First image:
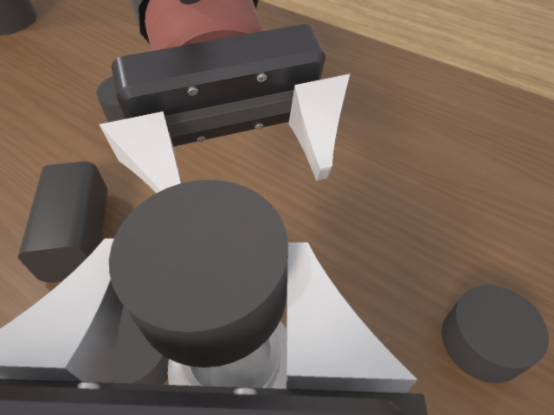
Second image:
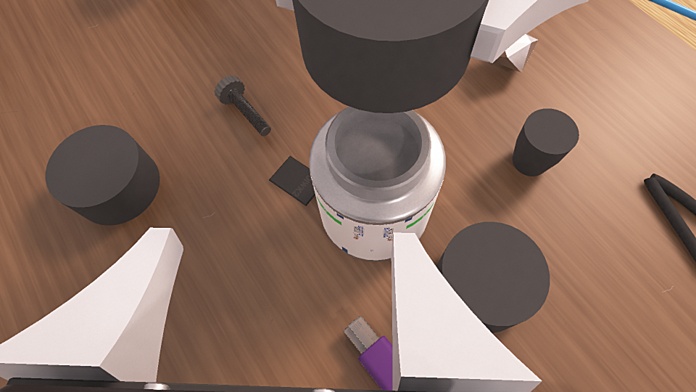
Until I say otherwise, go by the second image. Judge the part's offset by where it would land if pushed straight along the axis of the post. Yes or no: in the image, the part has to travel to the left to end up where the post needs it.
Yes

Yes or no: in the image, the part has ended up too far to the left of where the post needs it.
No
